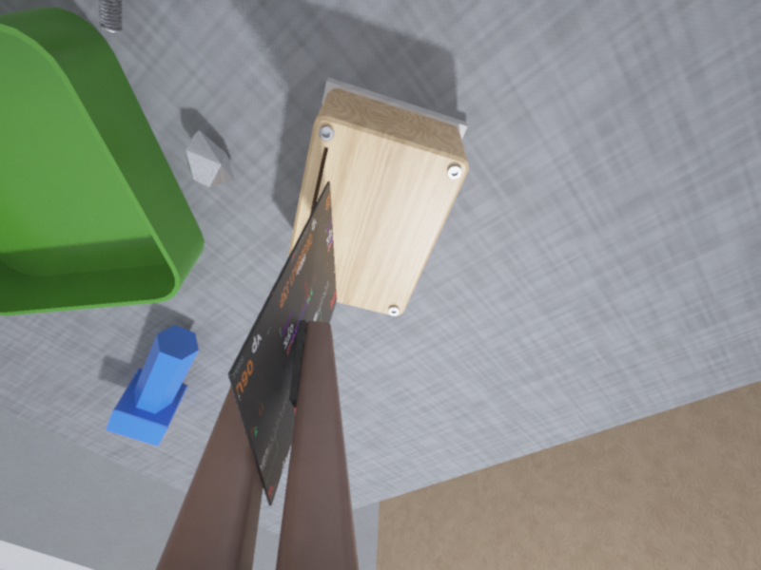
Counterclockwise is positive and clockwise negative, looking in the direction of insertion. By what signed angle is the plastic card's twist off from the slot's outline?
+15°
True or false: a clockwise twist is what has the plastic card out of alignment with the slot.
False
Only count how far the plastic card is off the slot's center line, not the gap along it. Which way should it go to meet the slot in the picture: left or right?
Left
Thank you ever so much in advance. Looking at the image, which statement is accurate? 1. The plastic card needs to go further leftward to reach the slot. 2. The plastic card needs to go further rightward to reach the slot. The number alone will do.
1
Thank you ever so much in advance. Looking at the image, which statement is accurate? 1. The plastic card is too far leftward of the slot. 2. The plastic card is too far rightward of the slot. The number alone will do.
2
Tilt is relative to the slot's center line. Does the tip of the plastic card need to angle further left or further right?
Further left
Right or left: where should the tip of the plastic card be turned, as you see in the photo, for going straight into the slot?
left
